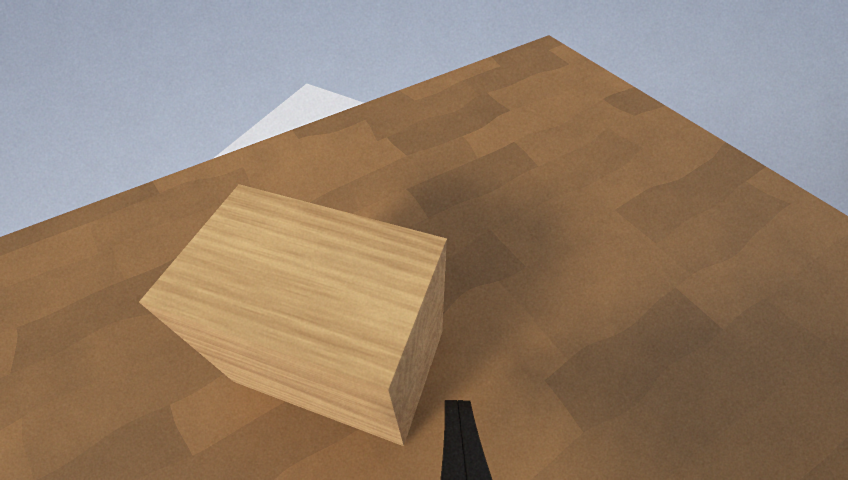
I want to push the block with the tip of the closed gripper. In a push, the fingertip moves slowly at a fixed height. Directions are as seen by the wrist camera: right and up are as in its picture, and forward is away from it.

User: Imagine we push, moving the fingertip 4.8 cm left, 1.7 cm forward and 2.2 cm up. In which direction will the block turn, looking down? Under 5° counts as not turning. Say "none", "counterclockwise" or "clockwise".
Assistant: none
